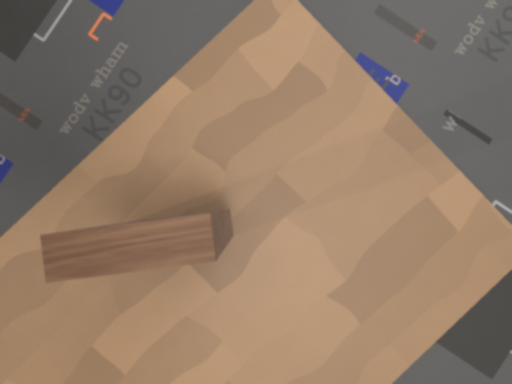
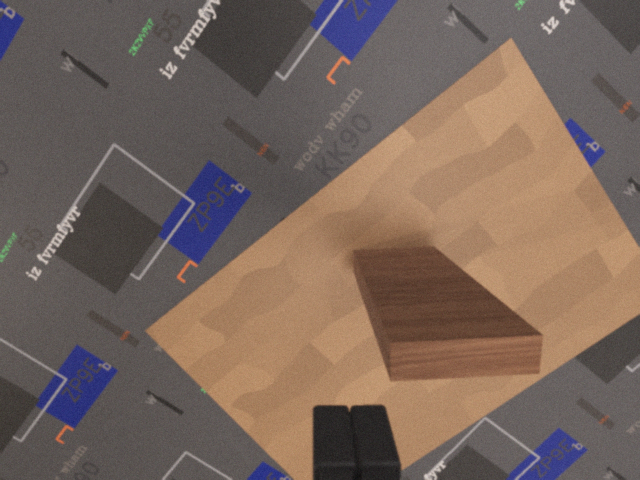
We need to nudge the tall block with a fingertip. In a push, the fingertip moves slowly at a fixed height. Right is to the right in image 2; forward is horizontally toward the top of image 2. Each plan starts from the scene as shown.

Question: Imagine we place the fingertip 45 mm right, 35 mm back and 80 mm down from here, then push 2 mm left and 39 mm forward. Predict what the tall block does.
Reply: It starts to tip over.

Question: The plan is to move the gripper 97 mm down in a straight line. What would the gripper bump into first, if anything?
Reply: The tall block

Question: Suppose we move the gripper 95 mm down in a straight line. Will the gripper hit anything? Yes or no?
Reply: Yes
